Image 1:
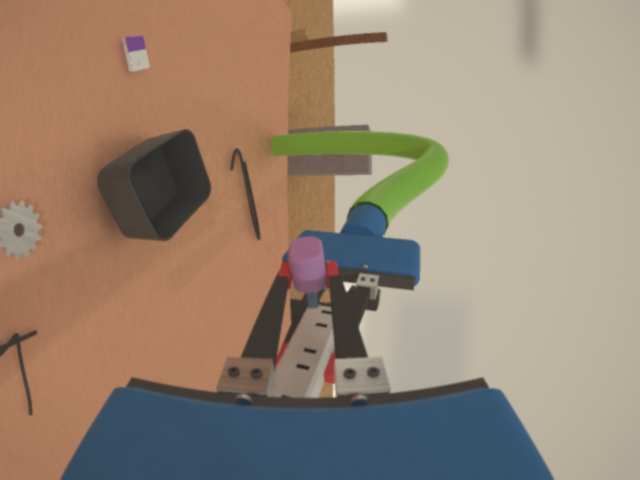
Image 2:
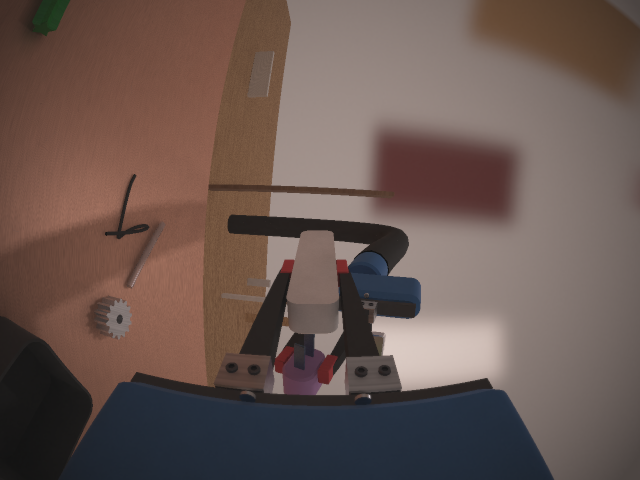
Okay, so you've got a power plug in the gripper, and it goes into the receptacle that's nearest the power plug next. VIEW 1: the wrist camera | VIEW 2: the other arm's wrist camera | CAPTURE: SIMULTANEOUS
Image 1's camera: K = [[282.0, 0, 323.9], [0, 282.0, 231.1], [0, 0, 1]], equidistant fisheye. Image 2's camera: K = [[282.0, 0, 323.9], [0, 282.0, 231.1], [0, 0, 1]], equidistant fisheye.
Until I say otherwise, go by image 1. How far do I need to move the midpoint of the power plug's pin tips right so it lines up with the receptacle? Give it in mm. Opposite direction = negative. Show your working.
Tip at x=313, y=301, receptacle at x=324, y=318
Gap along the axis ≈ 10.5 mm
Pushed straight in, it lands at x=314, y=313
Its miss has a component of 9.2 px left
Scale that way ≈ 1.46 px/mm
Offset = 9.2 / 1.46 = 6.3 mm
So: +6.3
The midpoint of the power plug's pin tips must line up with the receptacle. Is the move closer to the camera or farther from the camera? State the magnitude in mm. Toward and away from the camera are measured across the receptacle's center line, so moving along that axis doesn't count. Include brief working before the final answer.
Image 1: tip at x=313, y=301, receptacle at x=324, y=318
Image 2: tip at x=304, y=338, receptacle at x=319, y=320
Let g be the gap along the axis, d the offset away from image 1's camera, and s the offset to the right in image 1
s ≈ -6.3 mm
In image 1 it looks 11.8 mm out along the axis: 0.7 g + 0.71 d + 0.02 s = 11.8
In image 2 it looks -8.3 mm across the axis (right is positive): -0.39 d + 0.92 s = -8.3
Solving: g = 10.5 mm, d = 6.4 mm
So: closer, 6.4 mm
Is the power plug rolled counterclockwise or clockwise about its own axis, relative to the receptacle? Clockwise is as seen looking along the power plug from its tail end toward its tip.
counterclockwise
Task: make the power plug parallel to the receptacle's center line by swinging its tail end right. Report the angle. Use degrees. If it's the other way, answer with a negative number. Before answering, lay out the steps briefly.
Tip at x=313, y=301
30 mm back along its center line: x=307, y=264
If it were straight, that would be at x=309, y=265
The difference has a component of 1.7 px left
At about 1.64 px/mm, that's 1.7 / 1.64 = 1.0 mm
Its tail end leans asin(1.0 / 30) = 2° that way, so its tip points right
So: +2
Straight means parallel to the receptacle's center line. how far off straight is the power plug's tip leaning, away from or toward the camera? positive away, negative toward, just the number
-2°
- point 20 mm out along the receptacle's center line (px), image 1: x=322, y=296
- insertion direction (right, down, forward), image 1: [0.06, 0.88, 0.46]
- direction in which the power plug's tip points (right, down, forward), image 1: [0.09, 0.90, 0.43]
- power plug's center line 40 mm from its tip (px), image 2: x=304, y=384
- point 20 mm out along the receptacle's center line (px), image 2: x=319, y=346
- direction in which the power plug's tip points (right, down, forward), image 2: [0.05, -0.95, -0.31]
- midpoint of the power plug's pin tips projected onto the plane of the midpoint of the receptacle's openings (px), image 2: x=303, y=324
